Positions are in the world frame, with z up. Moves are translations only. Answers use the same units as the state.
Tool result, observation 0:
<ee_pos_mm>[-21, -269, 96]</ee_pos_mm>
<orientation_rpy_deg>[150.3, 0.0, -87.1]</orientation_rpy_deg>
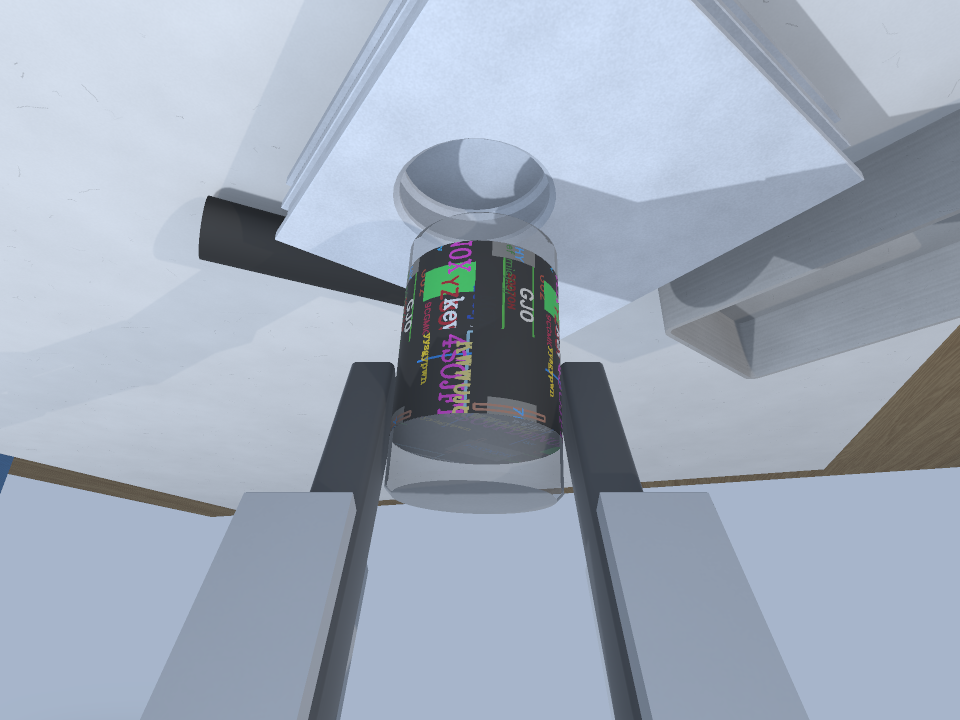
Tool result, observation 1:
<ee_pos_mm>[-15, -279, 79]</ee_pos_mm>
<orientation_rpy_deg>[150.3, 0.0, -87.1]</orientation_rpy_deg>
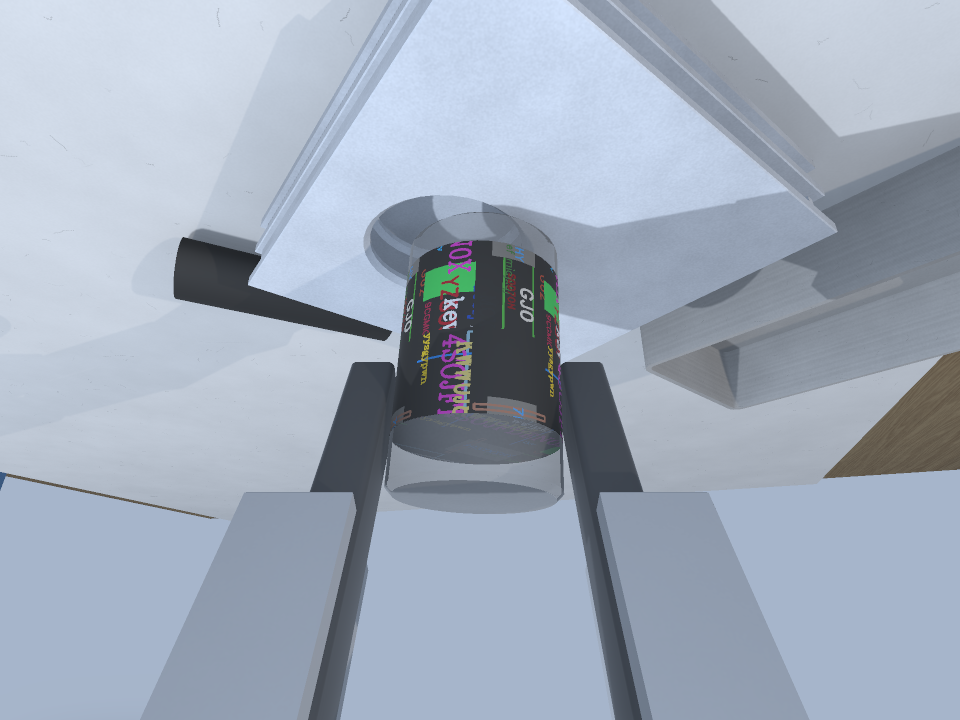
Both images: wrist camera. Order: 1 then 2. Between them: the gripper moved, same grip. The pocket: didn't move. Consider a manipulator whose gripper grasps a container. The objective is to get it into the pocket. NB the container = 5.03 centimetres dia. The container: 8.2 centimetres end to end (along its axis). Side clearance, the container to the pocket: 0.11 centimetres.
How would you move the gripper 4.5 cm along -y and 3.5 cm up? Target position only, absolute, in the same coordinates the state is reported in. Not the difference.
[-15, -324, 114]
